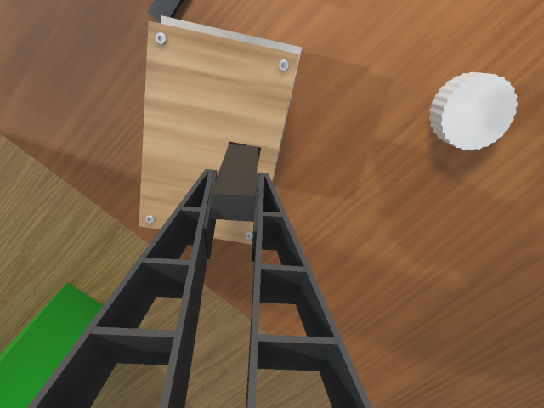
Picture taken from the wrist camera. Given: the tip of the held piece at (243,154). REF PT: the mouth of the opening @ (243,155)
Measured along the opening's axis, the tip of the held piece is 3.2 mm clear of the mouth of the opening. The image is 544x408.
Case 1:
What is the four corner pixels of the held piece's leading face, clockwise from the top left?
(228,144), (258,146), (257,164), (228,162)

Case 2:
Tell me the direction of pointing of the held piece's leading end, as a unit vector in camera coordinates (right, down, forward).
[-0.02, -0.42, 0.91]

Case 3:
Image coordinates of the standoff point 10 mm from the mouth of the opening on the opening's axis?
(242,161)

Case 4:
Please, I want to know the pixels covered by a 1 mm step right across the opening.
2.1

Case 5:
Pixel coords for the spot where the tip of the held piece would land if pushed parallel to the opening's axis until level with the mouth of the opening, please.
(243,152)

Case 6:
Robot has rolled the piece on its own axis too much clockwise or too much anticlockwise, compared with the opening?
anticlockwise
